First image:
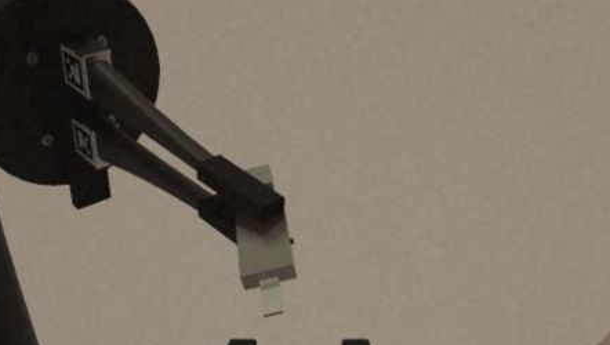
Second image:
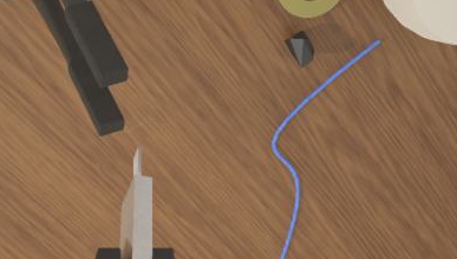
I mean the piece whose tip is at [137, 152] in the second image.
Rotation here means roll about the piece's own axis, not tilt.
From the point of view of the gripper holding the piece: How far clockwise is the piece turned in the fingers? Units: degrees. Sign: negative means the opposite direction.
16
